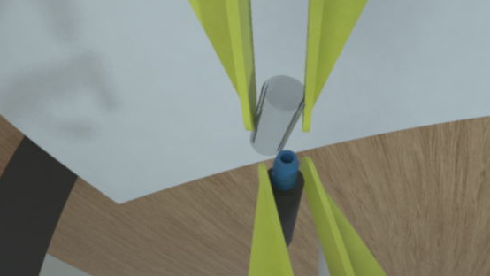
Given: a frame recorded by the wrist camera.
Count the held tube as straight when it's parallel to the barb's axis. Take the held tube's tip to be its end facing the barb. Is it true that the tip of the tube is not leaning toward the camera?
Yes

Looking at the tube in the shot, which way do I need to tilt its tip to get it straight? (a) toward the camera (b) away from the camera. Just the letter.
a

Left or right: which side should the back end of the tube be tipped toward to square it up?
Left

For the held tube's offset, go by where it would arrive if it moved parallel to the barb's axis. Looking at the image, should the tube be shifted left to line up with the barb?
No

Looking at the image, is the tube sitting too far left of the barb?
Yes

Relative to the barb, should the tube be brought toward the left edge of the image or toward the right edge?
It should be brought toward the right edge.
